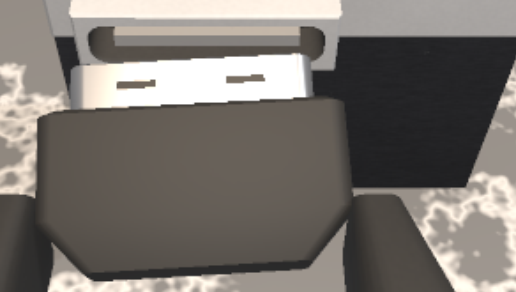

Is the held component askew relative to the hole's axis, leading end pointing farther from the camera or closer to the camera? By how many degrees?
21° closer
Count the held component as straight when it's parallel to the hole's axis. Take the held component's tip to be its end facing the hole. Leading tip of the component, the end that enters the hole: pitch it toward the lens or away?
Away
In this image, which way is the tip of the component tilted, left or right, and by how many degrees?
Left, 4 degrees
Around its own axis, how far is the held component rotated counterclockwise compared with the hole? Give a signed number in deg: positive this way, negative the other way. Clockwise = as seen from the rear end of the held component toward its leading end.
1
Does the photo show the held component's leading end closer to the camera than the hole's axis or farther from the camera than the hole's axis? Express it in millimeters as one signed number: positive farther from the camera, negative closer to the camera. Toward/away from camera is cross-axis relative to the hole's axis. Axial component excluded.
0
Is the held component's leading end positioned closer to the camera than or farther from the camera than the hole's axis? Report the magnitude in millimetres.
0 mm
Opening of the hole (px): (207, 44)
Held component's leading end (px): (191, 67)
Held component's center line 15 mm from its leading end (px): (195, 177)
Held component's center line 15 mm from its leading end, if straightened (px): (187, 158)
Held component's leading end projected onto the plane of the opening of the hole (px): (192, 46)
